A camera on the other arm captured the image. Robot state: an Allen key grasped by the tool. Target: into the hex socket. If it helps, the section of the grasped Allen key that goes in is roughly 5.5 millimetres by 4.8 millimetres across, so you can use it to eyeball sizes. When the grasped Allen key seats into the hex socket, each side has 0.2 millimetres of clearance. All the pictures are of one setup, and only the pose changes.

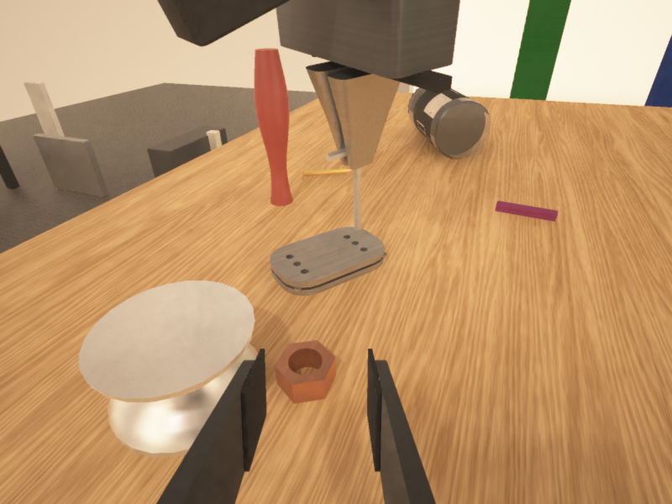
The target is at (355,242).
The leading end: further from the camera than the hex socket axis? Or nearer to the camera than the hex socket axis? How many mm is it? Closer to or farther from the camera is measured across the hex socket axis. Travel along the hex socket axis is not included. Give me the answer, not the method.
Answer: 1 mm further

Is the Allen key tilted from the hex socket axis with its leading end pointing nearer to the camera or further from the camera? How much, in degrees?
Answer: 5.7 degrees further
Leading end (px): (357,228)
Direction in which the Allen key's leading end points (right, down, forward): [0.05, 0.79, 0.62]

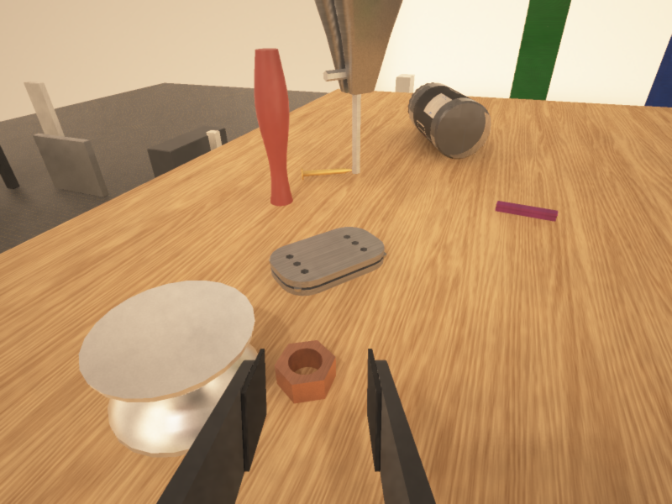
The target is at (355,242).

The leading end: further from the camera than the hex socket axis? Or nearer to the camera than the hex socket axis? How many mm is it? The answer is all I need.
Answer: 0 mm

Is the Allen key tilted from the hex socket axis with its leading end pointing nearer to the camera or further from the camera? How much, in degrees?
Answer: 0.0 degrees
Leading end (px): (355,172)
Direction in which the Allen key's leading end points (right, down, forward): [0.02, 0.84, 0.54]

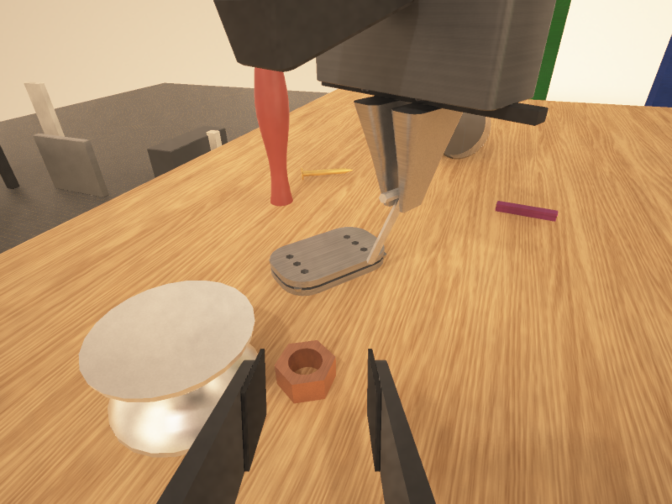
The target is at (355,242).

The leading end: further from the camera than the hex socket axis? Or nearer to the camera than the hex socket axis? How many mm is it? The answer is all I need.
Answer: 26 mm nearer

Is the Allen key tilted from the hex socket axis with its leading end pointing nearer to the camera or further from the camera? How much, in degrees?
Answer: 10.0 degrees further
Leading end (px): (370,262)
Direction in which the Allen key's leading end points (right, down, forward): [-0.28, 0.70, 0.66]
